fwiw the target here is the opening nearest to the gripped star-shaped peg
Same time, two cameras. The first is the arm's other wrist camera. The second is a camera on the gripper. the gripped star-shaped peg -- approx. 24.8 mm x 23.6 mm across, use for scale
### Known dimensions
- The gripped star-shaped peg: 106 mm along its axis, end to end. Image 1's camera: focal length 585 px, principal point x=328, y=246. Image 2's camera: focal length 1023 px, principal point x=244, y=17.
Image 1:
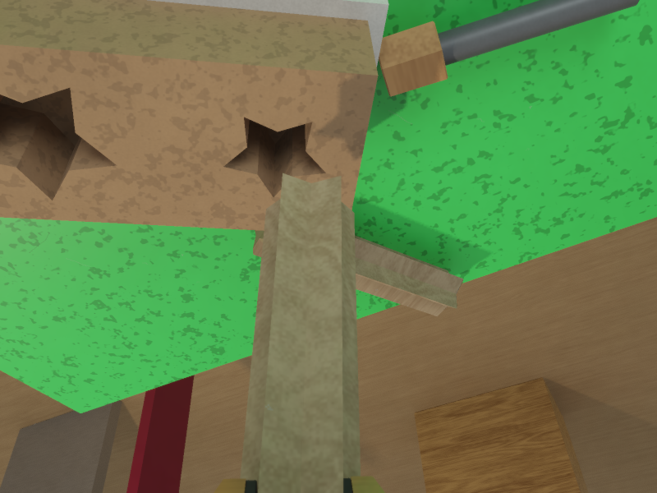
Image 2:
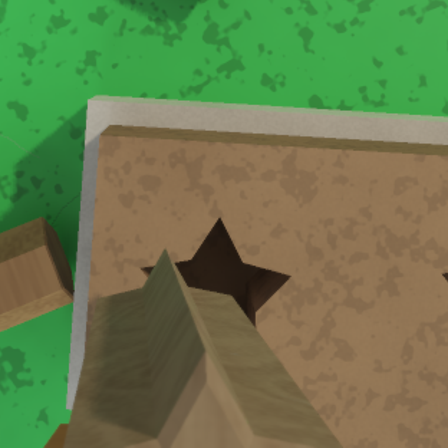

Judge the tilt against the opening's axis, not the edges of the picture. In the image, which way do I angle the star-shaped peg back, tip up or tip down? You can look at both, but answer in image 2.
Tip up
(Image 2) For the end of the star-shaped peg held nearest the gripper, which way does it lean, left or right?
right
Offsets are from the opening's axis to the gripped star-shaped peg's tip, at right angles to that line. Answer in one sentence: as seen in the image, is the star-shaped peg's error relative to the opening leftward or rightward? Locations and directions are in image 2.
Its error is leftward.
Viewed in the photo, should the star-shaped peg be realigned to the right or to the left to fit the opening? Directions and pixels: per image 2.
Right
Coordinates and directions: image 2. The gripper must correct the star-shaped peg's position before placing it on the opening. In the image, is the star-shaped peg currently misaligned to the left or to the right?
To the left
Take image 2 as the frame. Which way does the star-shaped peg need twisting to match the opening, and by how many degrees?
Clockwise, 3.5°
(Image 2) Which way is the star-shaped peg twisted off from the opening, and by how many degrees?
Counterclockwise, 3.5°
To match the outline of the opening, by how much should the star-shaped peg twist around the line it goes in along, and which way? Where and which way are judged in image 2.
Clockwise, 3.5°.
